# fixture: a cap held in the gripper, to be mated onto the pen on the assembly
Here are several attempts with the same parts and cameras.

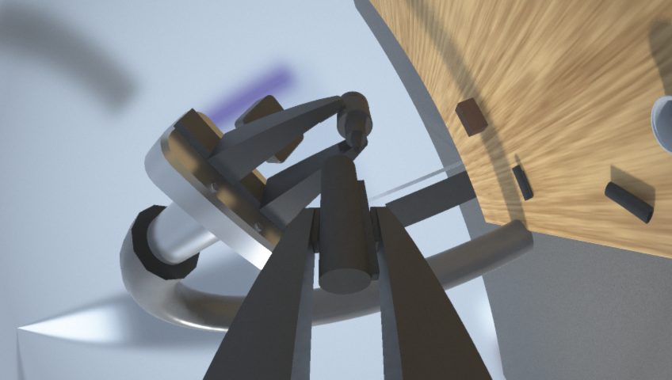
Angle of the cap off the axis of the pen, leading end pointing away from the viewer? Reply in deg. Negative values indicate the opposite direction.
1
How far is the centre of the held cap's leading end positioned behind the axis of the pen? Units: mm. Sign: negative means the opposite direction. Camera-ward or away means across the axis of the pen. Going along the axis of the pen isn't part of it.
8
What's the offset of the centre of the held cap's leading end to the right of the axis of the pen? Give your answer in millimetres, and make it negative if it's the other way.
-8
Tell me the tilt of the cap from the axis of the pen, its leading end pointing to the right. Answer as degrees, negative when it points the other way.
-2
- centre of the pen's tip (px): x=357, y=149
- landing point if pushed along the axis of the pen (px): x=338, y=166

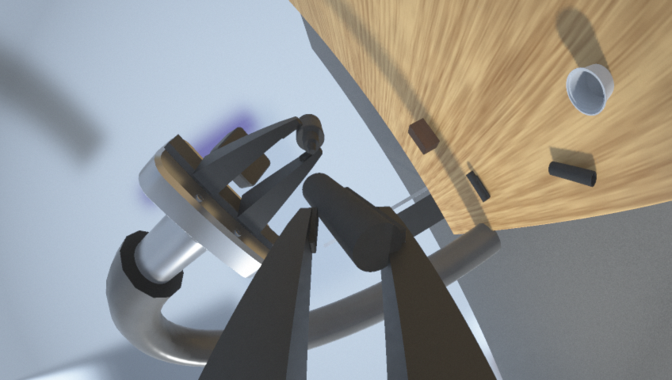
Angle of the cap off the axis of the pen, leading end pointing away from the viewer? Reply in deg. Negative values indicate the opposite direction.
12
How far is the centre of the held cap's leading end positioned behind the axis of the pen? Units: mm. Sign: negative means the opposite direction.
5
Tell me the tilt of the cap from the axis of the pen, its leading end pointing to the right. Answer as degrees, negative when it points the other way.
-14
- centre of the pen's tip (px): x=312, y=152
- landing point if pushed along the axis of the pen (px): x=313, y=159

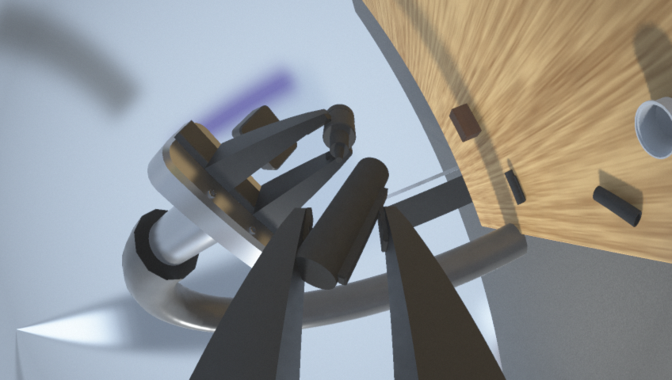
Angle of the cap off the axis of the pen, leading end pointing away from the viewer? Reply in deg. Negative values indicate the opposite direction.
3
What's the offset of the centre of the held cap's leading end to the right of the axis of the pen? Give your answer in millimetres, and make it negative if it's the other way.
14
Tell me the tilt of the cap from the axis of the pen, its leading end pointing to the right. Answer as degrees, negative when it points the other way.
23
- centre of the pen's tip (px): x=339, y=160
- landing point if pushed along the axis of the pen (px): x=370, y=159

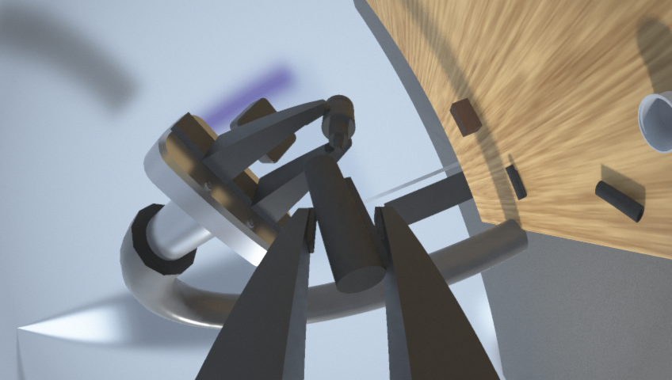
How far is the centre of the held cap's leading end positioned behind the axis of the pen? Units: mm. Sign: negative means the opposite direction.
4
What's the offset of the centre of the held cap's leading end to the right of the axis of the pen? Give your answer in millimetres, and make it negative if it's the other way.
-7
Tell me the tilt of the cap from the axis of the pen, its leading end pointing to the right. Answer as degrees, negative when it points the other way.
-15
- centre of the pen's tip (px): x=338, y=150
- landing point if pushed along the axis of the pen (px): x=322, y=157

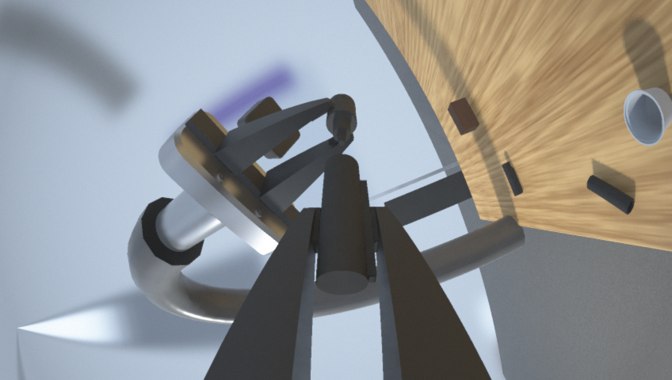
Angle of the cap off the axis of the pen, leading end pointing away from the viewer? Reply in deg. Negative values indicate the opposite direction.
0
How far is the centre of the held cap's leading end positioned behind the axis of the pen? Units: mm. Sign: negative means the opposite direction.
0
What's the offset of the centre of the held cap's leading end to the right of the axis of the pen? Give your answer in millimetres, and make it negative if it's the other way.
0
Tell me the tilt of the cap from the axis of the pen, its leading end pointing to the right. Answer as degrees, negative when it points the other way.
0
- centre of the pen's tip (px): x=341, y=143
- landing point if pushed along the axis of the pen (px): x=341, y=143

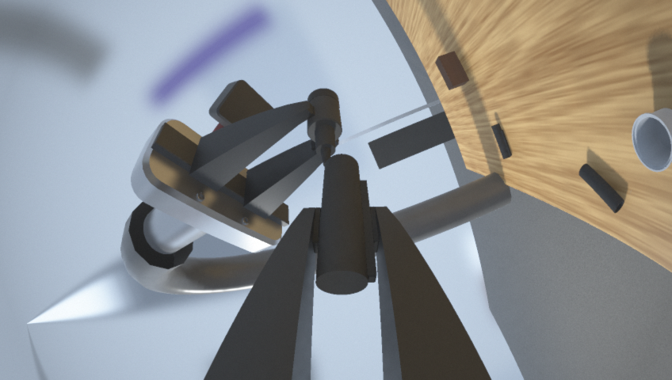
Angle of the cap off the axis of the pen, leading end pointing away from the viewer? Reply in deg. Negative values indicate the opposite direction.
15
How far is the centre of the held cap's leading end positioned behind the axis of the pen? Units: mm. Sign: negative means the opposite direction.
-2
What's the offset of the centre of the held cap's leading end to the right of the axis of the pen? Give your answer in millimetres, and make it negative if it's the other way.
6
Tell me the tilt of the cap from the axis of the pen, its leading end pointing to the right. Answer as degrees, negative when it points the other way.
4
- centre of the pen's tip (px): x=326, y=164
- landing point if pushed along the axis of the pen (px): x=340, y=160
